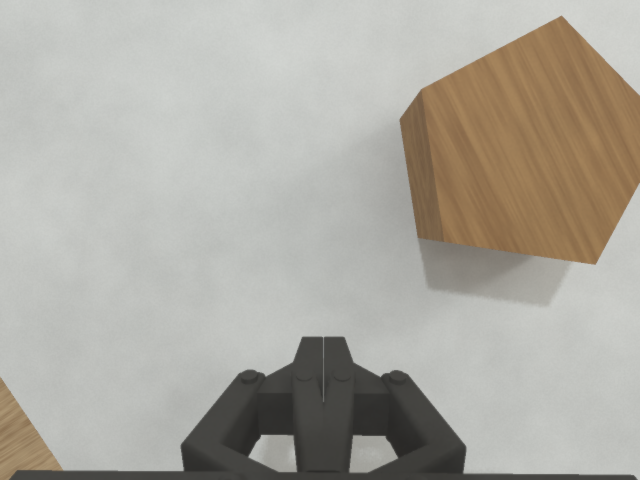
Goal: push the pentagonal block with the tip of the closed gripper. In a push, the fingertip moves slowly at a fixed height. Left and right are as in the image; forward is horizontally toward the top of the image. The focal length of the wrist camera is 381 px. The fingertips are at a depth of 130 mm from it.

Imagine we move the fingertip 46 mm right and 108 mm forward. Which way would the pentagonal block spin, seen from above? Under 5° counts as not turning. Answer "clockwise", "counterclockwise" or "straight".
clockwise

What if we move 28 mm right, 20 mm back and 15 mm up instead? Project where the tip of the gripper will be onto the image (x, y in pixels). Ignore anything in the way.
(415, 437)

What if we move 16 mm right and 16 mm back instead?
(368, 401)

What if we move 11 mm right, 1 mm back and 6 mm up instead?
(356, 363)

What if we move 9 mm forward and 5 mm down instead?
(323, 325)

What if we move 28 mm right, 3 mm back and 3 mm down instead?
(402, 360)

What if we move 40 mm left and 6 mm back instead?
(206, 372)
